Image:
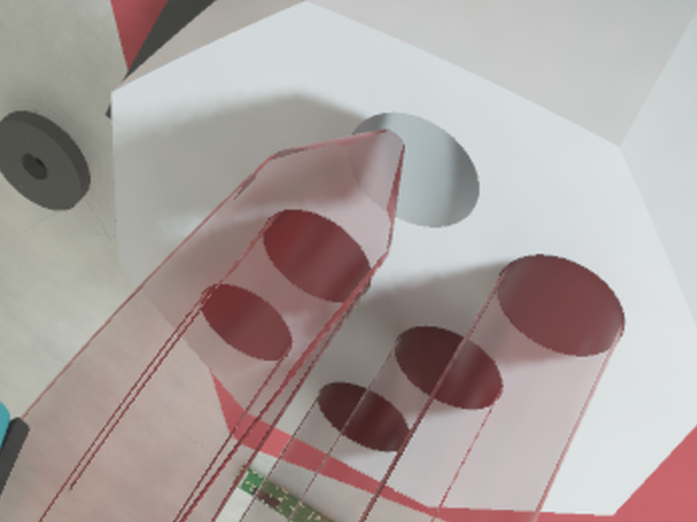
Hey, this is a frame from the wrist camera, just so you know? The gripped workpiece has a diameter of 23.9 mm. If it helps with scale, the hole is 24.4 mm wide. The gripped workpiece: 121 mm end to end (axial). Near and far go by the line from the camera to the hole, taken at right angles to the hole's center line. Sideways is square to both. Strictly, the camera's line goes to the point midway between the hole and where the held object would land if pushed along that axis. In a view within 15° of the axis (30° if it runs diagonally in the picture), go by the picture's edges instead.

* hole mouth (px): (412, 171)
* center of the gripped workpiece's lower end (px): (388, 144)
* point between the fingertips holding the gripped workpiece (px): (53, 515)
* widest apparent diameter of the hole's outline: 143 px
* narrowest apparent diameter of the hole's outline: 99 px
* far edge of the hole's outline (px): (382, 208)
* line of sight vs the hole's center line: 46°
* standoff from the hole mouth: 2.0 mm
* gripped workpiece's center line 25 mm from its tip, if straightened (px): (314, 238)
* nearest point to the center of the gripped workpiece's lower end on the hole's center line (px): (407, 178)
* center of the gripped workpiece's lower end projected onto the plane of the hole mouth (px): (393, 138)
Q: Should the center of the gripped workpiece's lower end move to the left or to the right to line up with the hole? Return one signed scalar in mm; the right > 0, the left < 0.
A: 6.0
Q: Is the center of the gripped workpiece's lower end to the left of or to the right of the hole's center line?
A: left
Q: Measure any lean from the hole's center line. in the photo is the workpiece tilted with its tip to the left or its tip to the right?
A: right
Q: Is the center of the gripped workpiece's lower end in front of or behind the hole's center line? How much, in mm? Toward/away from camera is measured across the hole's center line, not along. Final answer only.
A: 3.9 mm in front
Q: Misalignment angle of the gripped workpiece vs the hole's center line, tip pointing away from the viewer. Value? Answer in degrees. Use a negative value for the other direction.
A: 3
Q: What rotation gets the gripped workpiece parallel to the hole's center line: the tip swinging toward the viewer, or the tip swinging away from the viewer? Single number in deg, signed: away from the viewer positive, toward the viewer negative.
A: -3
